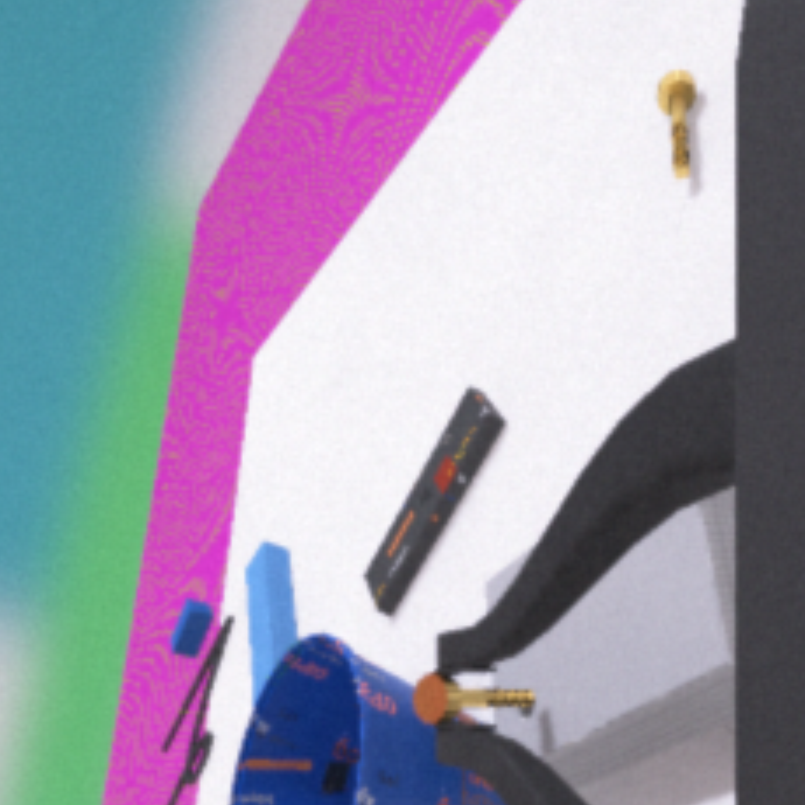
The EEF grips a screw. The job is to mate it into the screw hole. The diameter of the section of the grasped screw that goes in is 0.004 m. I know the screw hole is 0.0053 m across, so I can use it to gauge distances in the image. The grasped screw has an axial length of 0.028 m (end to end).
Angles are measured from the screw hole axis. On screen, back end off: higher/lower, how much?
Lower, 9.7°
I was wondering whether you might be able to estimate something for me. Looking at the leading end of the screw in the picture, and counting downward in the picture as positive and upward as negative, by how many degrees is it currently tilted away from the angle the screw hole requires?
-9.7°
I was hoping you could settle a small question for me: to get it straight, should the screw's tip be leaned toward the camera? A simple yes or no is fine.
Yes
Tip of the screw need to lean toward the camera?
Yes
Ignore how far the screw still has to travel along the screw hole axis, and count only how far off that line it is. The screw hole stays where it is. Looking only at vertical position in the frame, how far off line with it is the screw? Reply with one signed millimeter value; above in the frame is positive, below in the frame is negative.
+1.8 mm
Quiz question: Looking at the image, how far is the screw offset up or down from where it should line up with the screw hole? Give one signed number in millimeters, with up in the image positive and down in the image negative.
+1.8 mm
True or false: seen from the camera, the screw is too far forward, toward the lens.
True
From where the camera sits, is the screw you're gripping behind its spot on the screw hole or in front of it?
In front
